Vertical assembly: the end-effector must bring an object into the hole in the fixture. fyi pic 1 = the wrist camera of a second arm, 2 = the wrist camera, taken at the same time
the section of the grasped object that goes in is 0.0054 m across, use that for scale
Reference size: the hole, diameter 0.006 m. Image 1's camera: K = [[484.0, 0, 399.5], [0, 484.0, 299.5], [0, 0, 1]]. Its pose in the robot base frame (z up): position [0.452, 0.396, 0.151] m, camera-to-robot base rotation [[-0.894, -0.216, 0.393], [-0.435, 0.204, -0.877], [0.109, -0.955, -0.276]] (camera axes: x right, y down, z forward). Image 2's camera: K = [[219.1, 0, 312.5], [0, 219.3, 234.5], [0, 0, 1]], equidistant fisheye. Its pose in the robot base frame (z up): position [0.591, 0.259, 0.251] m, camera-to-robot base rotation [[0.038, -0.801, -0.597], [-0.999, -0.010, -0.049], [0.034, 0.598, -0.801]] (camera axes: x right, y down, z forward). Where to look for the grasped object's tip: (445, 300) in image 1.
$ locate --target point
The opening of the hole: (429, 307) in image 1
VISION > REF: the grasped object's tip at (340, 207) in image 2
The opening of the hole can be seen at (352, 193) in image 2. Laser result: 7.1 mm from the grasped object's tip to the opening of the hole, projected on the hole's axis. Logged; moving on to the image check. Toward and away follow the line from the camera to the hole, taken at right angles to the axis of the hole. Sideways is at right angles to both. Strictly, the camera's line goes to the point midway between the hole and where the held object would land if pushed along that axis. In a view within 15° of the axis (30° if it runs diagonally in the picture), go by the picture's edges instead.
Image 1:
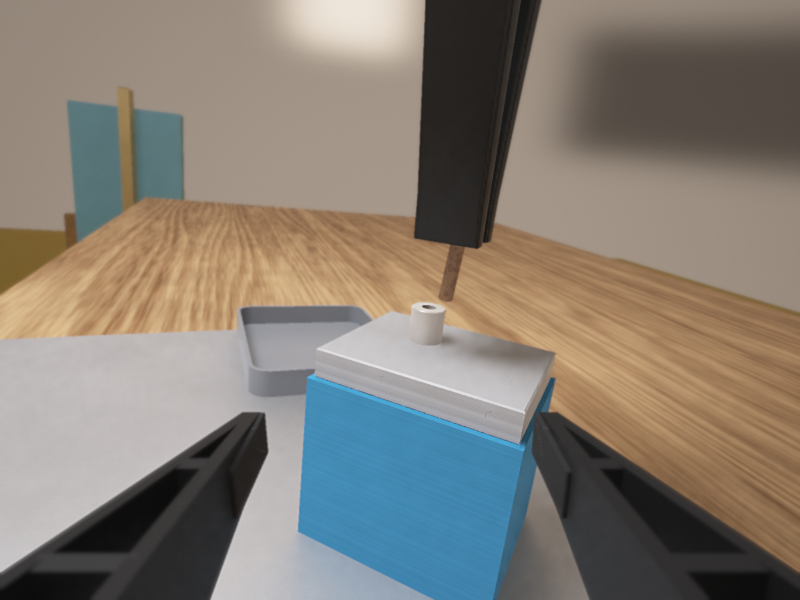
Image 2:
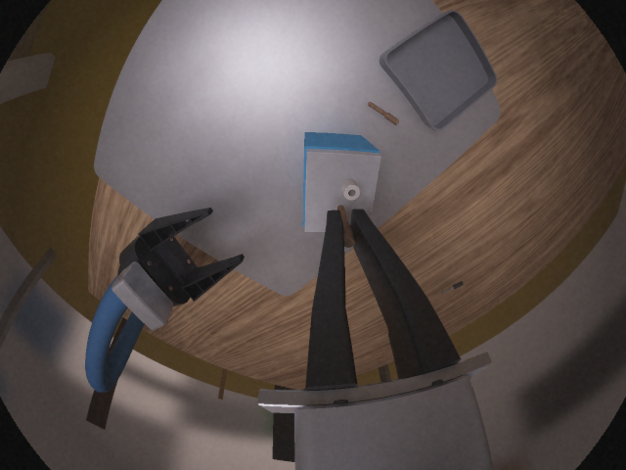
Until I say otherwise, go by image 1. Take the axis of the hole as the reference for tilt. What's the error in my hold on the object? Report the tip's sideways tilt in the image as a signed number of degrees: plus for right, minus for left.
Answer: -5°
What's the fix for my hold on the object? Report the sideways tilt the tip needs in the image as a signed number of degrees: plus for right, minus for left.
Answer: 5°
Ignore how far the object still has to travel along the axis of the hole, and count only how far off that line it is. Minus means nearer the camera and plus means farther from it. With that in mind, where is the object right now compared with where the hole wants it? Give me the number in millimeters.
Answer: -11.9 mm
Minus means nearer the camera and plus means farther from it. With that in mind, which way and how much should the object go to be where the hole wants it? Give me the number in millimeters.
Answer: +11.9 mm
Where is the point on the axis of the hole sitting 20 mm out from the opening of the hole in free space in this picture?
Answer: (435, 258)
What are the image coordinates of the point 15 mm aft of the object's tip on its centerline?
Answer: (453, 261)
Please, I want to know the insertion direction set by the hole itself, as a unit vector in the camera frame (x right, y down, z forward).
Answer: [-0.11, 0.95, 0.28]
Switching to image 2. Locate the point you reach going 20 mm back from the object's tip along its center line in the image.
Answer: (344, 223)
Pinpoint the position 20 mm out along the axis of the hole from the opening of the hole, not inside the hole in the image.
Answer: (357, 205)
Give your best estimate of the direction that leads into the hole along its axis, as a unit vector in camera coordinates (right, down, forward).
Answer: [-0.03, -0.60, 0.80]
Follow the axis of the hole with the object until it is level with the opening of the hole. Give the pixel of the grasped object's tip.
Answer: (339, 203)
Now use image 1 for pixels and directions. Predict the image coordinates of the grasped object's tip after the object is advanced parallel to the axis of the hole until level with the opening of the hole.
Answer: (442, 318)
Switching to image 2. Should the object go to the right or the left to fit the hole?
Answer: It should go to the right.
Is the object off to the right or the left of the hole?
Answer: It's off to the left.
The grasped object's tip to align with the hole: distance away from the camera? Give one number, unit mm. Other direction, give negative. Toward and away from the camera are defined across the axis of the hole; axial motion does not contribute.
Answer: -4.9
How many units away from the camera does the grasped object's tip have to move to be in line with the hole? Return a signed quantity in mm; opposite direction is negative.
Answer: -4.9
